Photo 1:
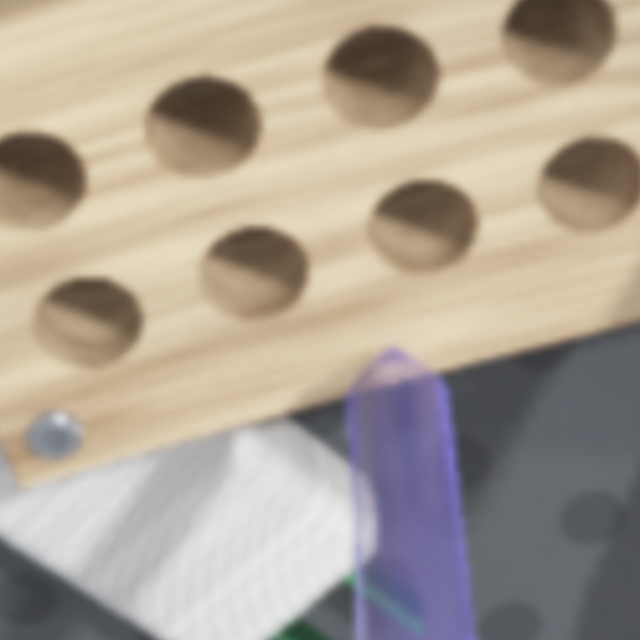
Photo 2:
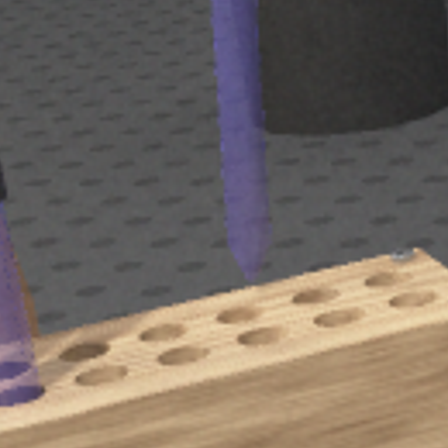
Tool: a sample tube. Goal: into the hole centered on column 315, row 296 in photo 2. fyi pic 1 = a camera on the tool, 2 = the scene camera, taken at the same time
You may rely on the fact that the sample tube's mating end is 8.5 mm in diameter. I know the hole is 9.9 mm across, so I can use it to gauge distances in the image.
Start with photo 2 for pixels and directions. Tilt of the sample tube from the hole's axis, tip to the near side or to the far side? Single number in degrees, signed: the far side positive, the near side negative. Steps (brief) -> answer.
If it were straight, the sample tube would be seen about 73° from end-on
It's seen about 71° from end-on
Its tail end leans 73 - 71 = 2° to the near side, so its tip points to the far side
=> +2

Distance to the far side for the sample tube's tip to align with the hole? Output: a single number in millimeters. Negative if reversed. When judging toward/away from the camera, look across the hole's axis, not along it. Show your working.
Photo 2: tip at (251, 278), hole at (315, 296)
Photo 1: tip at (394, 356), hole at (254, 273)
Let g be the gap along the axis, d the offset away from photo 2's camera, and s the offset to the right in photo 2
s ≈ -11.9 mm
In photo 2 it looks 5.6 mm out along the axis: 0.95 g + 0.31 d = 5.6
In photo 1 it looks 9.3 mm out along the axis: 0.5 g + 0.86 d - 0.08 s = 9.3
Solving: g = 3.4 mm, d = 7.8 mm
=> -7.8

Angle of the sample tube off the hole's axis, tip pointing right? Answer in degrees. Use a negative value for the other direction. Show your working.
Tip at (251, 278)
50 mm back along its center line: (235, 32)
If it were straight, that would be at (210, 34)
The difference has a component of 25.4 px right
At about 5.26 px/mm, that's 25.4 / 5.26 = 4.8 mm
Its tail end leans asin(4.8 / 50) = 6° that way, so its tip points left
=> -6
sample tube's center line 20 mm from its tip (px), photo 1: (404, 482)
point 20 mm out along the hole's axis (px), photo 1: (274, 396)
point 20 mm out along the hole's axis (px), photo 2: (300, 200)
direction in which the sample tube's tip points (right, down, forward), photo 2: [0.00, 0.94, 0.33]
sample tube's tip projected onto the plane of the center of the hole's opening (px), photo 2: (254, 294)
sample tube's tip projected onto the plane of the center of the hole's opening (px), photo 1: (389, 336)
